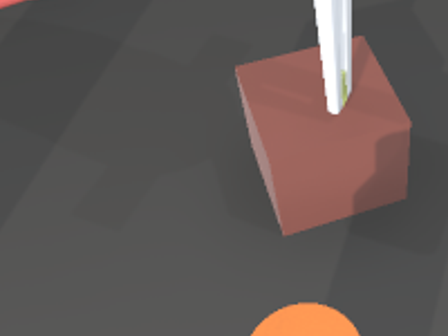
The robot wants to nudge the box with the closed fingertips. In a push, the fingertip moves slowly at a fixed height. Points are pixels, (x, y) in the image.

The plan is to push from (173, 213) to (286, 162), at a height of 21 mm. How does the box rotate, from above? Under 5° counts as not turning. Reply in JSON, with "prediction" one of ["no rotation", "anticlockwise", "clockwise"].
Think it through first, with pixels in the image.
In the image, it goes mostly right.
The center of mass is at (323, 134). Projected to the push's height, it's at (324, 144).
The push's line passes through the center of mass.
Pushing right, through the center of mass, slides it with almost no turn.
Answer: {"prediction": "no rotation"}
